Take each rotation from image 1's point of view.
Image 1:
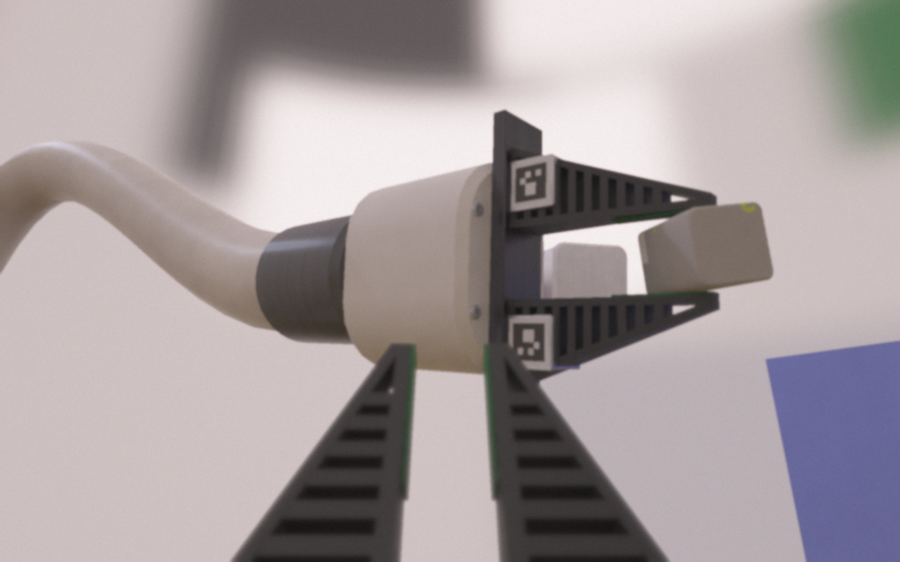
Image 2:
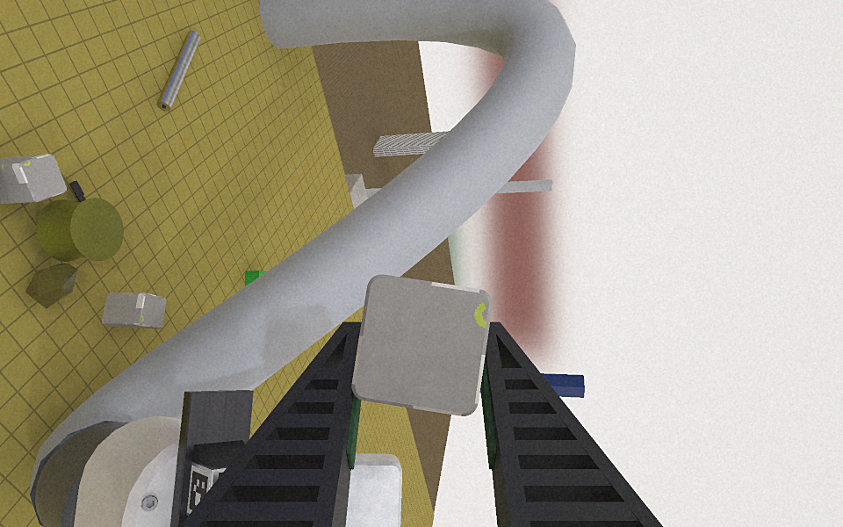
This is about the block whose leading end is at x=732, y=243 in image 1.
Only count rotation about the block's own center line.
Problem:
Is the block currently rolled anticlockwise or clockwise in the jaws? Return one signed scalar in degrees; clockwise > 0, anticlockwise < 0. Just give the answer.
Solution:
-9
